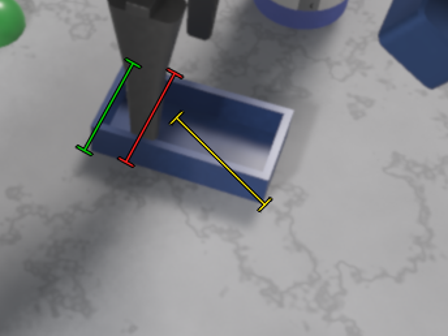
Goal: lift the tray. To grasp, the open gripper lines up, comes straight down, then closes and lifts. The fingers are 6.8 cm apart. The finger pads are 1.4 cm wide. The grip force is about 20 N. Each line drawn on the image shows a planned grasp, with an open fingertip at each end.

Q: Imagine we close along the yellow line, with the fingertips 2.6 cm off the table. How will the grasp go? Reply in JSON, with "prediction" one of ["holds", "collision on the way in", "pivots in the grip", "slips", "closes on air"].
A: {"prediction": "closes on air"}
